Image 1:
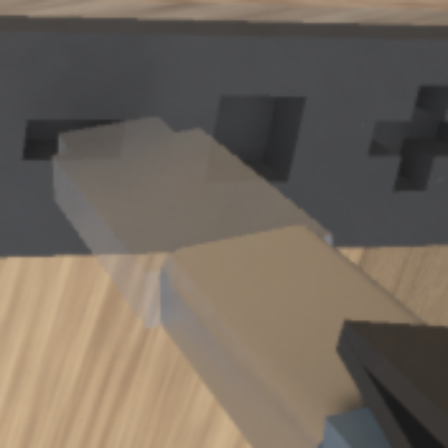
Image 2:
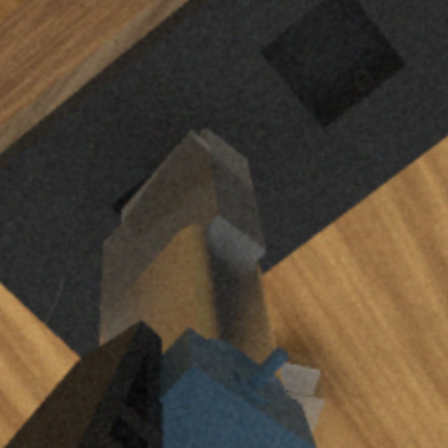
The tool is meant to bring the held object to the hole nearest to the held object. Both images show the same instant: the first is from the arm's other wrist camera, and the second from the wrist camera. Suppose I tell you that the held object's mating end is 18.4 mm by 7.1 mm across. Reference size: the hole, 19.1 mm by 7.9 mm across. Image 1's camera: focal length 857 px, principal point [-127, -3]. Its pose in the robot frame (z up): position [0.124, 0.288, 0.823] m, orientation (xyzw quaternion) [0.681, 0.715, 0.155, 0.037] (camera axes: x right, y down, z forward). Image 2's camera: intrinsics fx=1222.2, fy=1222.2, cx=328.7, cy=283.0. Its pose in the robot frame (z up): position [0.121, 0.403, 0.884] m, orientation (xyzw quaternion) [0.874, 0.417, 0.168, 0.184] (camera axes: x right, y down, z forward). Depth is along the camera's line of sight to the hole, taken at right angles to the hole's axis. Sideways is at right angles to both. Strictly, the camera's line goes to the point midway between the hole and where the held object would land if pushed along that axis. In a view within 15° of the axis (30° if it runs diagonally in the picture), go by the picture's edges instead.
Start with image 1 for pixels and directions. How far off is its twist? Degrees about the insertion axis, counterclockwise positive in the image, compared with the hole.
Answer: +11
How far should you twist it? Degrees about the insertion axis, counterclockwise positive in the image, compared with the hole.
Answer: -11
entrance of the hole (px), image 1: [74, 140]
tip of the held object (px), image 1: [106, 142]
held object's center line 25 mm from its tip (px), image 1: [176, 215]
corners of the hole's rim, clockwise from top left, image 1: [27, 120], [126, 120], [119, 159], [21, 160]
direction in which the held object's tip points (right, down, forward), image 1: [-0.16, -0.27, 0.95]
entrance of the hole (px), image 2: [166, 188]
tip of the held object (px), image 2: [173, 181]
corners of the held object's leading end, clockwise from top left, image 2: [190, 131], [222, 155], [156, 230], [124, 207]
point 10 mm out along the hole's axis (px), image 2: [168, 212]
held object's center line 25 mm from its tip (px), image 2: [177, 246]
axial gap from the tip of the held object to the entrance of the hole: 6.2 mm
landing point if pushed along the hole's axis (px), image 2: [172, 167]
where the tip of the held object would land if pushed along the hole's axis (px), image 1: [92, 127]
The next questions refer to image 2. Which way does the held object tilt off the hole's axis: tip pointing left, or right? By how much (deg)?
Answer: 0°
